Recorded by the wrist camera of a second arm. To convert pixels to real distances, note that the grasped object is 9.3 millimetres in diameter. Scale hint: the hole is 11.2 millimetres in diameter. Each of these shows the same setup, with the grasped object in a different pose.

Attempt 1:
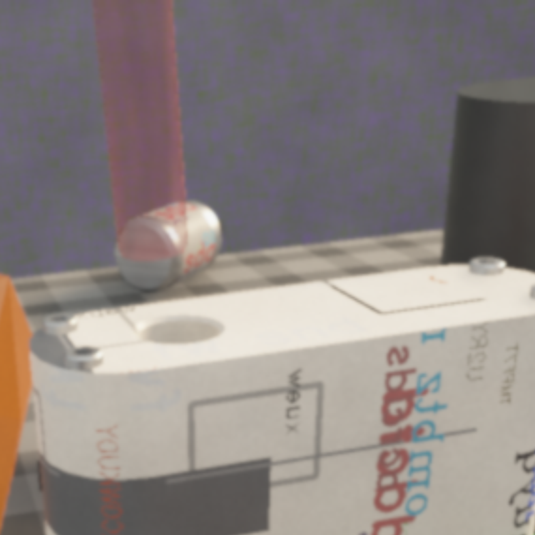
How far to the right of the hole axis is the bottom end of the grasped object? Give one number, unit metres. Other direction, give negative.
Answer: -0.0031
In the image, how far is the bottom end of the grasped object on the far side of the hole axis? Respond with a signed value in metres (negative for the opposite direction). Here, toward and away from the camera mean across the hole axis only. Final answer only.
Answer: +0.0041
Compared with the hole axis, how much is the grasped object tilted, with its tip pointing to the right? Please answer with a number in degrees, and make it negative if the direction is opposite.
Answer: +3
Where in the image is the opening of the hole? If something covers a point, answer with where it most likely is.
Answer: (178, 329)
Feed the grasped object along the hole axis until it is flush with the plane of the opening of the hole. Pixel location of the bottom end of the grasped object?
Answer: (155, 320)

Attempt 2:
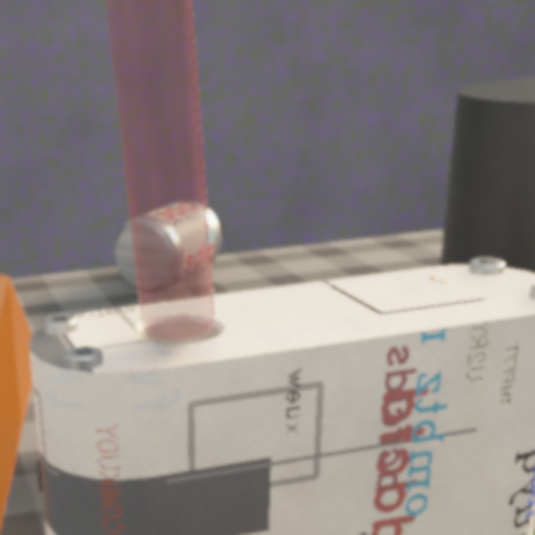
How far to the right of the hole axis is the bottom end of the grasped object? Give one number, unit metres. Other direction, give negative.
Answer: 0.0000
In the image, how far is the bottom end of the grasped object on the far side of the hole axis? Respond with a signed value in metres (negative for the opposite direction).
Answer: -0.0054
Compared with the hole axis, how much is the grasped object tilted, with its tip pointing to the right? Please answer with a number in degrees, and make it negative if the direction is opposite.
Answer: +4
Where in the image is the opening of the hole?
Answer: (178, 329)
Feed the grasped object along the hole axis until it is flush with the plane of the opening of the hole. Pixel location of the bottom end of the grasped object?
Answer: (179, 342)

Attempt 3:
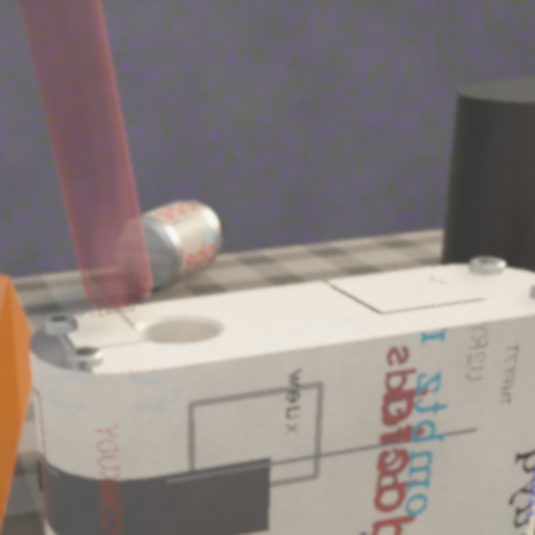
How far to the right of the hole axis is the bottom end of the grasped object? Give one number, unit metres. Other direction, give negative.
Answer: -0.0078
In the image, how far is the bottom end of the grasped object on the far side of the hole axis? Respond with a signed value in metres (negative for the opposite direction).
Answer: +0.0063
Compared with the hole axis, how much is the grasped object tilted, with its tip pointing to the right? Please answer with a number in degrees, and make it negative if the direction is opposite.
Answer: +8
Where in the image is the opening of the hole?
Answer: (178, 329)
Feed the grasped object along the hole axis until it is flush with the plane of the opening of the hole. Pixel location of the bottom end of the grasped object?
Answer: (121, 317)

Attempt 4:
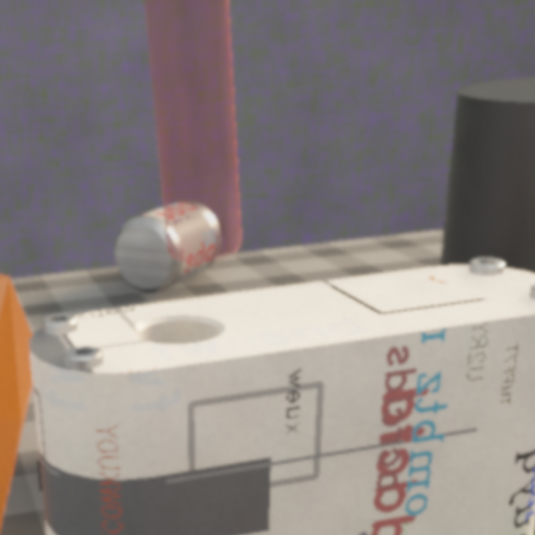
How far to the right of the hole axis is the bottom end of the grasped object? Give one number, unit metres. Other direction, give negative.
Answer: +0.0035
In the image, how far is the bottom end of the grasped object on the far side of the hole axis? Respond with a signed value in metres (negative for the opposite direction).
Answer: -0.0021
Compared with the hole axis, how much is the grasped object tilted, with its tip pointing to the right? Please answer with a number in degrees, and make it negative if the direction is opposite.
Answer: +4
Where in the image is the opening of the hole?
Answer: (178, 329)
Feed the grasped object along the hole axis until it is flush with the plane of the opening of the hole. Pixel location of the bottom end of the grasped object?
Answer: (205, 333)

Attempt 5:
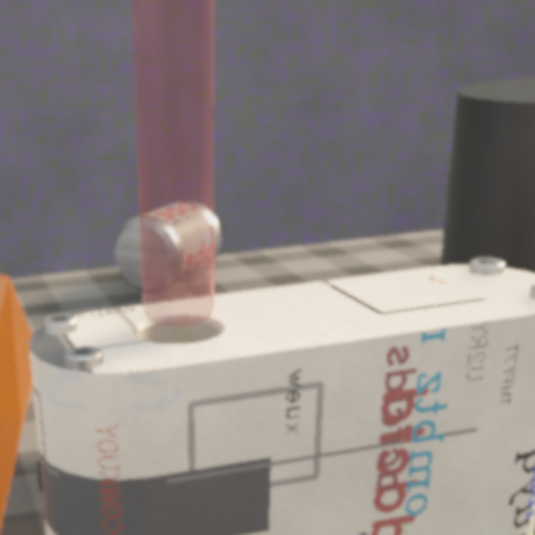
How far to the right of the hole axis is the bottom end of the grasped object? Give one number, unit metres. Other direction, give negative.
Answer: 0.0000
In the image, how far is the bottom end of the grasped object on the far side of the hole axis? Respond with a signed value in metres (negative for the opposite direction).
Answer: 0.0000
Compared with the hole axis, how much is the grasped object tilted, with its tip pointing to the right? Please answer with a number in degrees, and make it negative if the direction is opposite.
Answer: 0
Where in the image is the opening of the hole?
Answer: (178, 329)
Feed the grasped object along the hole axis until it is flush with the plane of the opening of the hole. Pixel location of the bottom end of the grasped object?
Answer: (178, 329)

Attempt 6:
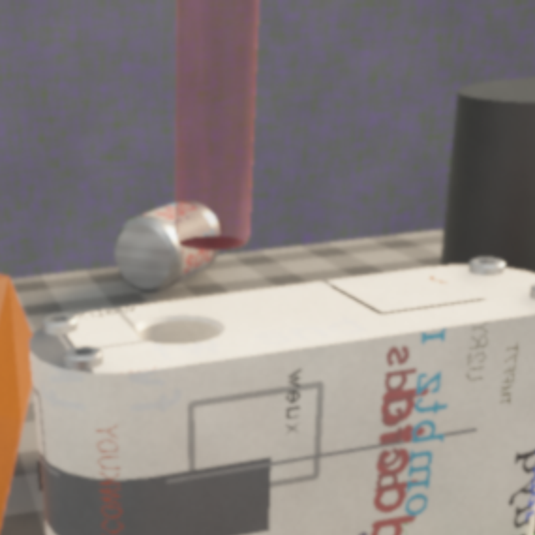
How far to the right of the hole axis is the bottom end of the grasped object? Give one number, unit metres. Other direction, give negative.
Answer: +0.0044
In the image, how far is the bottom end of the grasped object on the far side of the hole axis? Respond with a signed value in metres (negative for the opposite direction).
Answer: -0.0011
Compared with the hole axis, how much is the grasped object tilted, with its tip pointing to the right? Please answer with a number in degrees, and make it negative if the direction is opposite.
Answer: -2
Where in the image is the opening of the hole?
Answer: (178, 329)
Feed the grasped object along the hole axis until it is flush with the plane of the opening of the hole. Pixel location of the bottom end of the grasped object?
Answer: (212, 330)

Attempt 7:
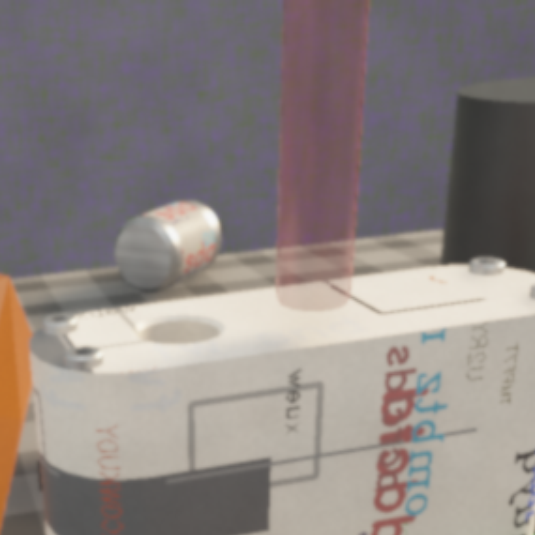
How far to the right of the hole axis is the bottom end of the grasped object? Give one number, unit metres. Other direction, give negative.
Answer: +0.0172
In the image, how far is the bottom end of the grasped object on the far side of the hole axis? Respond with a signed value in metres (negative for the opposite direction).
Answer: -0.0015
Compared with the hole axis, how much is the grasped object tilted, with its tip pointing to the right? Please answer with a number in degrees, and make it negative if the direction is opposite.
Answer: 0
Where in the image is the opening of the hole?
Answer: (178, 329)
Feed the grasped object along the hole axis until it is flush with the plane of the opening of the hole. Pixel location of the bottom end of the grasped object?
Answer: (311, 331)

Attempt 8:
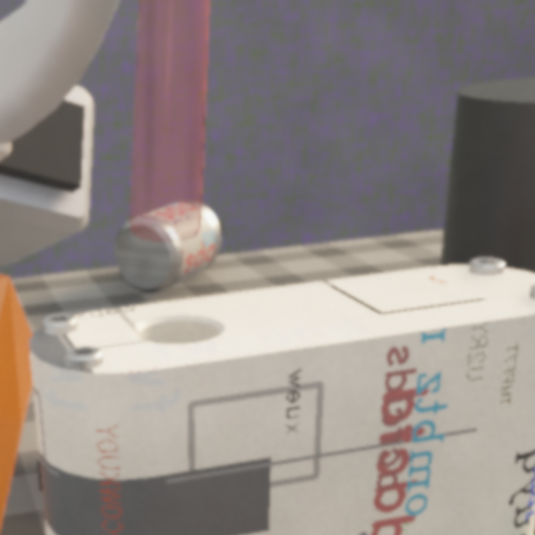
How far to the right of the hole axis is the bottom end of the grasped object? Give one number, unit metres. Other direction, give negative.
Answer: -0.0015
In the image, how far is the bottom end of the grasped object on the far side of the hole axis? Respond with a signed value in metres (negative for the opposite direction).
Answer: +0.0023
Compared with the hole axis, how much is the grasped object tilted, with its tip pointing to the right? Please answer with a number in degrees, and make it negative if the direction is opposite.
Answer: -3
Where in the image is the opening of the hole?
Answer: (178, 329)
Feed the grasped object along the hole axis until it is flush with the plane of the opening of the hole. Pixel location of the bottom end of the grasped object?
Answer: (167, 324)
